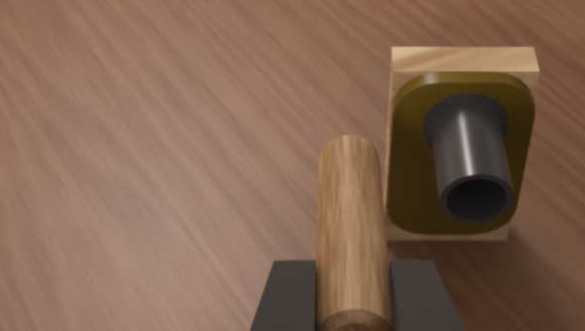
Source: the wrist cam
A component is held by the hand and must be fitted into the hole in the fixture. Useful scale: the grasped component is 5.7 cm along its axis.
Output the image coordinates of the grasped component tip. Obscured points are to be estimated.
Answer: (349, 158)

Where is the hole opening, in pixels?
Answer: (476, 199)

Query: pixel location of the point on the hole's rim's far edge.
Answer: (477, 219)

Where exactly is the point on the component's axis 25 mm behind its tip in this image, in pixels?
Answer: (351, 228)

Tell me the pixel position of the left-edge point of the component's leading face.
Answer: (326, 160)

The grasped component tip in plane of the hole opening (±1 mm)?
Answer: no

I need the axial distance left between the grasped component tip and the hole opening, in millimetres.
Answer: 9

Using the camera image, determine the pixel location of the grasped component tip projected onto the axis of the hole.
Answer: (481, 229)

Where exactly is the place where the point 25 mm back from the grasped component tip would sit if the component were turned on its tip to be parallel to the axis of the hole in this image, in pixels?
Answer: (351, 256)

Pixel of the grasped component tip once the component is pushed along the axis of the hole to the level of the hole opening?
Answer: (348, 128)

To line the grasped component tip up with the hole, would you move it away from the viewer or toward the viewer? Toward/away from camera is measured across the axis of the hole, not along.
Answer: away

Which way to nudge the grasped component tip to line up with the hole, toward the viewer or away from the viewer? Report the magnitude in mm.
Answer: 25 mm away

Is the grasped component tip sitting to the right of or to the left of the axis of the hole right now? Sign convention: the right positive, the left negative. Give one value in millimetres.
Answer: -26

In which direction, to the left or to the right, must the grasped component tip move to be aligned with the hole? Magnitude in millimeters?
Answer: 26 mm right

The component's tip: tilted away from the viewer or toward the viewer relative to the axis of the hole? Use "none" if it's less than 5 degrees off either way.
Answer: away

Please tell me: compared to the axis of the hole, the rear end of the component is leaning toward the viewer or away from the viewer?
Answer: toward

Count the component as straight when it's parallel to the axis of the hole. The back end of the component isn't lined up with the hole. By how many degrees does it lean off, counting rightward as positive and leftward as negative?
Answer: +1.6°

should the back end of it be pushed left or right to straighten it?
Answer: left
